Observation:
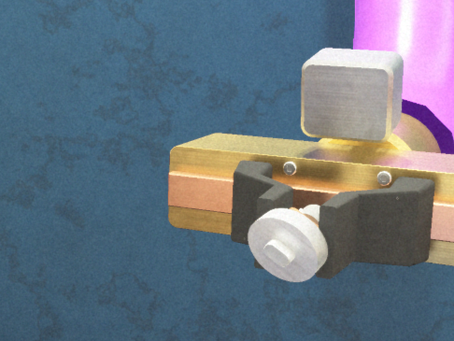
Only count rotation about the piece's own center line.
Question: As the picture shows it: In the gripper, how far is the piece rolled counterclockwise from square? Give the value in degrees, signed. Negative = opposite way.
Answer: -32
